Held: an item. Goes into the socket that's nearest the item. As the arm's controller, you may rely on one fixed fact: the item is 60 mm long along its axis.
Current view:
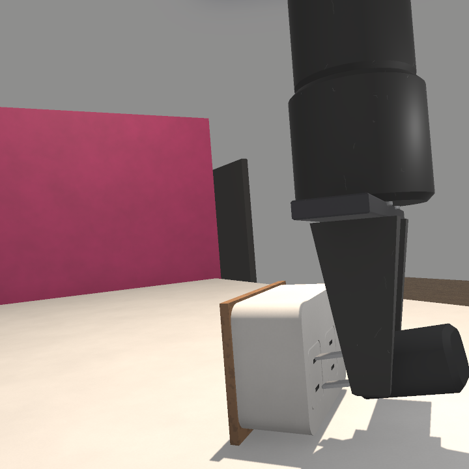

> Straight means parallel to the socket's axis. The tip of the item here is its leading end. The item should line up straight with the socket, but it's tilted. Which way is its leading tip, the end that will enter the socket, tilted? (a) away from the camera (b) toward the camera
a
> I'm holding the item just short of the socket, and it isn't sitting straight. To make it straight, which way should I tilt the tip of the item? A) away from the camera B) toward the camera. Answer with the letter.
B
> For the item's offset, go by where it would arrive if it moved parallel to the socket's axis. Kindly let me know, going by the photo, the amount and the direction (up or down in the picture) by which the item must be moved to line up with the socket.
Down, 1.3 mm
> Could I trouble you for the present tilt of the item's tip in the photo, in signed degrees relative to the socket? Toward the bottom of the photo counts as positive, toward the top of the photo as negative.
+8°
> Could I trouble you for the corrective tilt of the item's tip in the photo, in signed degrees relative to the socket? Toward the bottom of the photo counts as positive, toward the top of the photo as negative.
-8°
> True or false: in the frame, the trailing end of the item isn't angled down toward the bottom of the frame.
True
